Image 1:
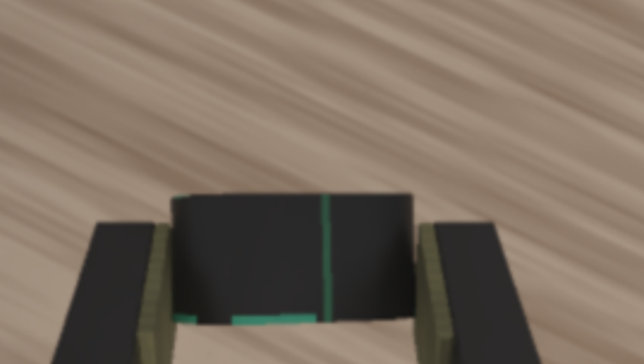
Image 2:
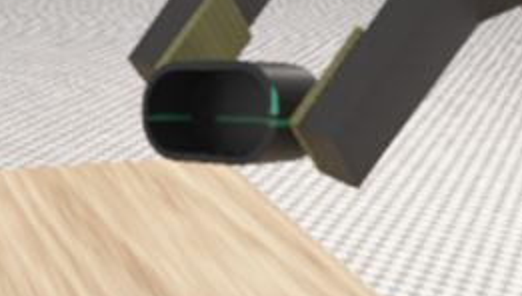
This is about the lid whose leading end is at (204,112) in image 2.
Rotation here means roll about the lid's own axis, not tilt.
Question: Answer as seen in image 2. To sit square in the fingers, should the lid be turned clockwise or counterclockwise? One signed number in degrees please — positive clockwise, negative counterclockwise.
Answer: 17
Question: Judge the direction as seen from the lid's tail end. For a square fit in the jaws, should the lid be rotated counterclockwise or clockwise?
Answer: Counterclockwise
